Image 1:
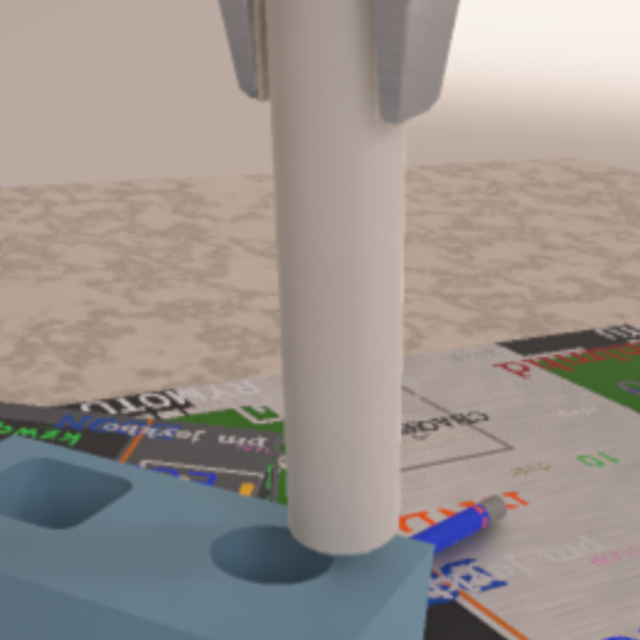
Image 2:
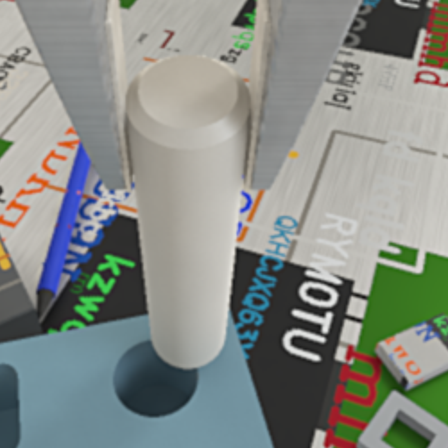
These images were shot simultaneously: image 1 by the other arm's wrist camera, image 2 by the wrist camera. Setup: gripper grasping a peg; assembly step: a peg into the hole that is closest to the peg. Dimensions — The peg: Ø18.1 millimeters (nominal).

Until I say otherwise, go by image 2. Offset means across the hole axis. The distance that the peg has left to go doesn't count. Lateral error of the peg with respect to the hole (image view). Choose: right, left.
Right
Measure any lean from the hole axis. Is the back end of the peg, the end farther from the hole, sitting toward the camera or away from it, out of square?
Toward the camera
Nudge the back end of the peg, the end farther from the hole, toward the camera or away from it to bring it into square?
Away from it
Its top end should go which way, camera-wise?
Away from the camera.
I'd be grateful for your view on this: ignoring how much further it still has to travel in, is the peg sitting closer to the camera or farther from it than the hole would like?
farther
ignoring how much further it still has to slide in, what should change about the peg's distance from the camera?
make it closer
